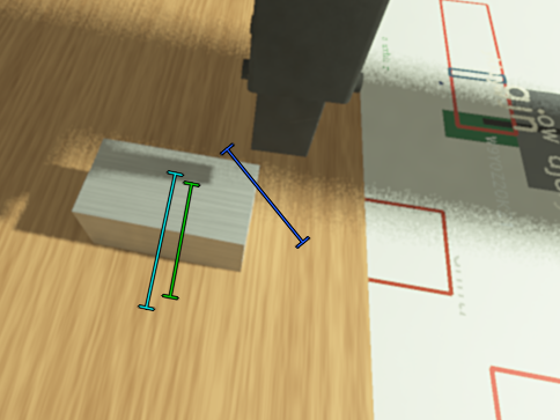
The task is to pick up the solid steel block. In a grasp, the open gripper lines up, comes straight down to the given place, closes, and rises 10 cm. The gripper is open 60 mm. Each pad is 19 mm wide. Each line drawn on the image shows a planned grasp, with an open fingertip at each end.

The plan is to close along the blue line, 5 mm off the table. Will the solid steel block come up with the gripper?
No
